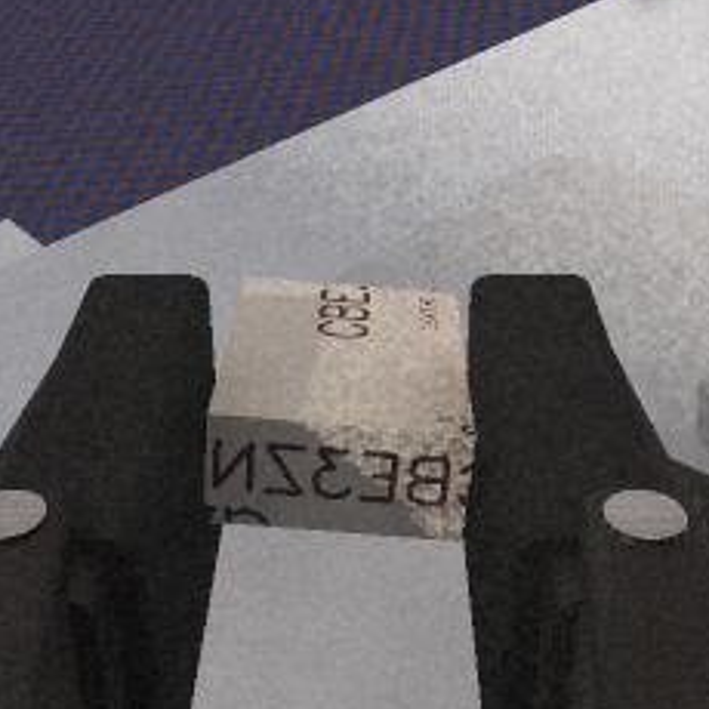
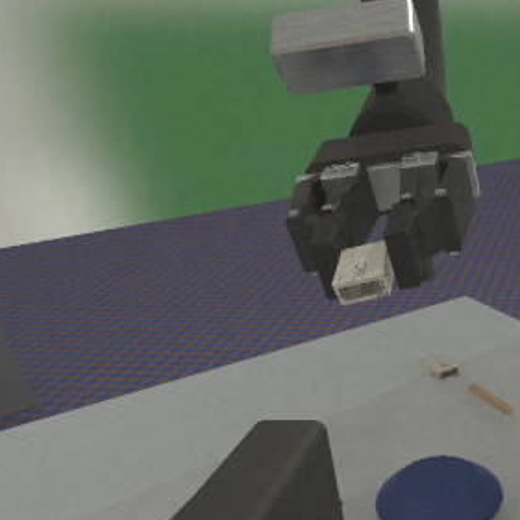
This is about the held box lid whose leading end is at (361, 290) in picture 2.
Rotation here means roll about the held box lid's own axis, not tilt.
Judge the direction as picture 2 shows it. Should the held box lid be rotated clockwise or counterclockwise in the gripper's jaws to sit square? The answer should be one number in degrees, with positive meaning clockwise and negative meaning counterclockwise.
5.1
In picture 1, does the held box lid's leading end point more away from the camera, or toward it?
Away
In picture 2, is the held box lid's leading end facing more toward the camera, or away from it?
Toward
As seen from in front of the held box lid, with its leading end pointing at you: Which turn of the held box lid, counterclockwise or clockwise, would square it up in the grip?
Clockwise
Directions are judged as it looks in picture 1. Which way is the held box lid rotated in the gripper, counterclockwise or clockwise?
Clockwise
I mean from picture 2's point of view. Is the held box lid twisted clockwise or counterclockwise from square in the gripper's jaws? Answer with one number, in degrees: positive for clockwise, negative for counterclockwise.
-5.1
